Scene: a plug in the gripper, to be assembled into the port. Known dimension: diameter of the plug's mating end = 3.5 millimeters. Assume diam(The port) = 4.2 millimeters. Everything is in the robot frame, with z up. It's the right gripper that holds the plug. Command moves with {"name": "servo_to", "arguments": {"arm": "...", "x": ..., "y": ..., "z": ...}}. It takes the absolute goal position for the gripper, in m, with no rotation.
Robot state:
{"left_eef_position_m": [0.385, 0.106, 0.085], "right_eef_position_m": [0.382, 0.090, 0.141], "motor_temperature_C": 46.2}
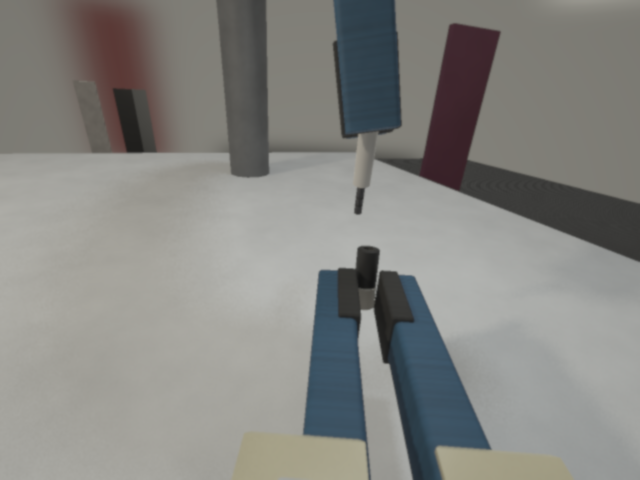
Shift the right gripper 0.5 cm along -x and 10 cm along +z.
{"name": "servo_to", "arguments": {"arm": "right", "x": 0.377, "y": 0.090, "z": 0.241}}
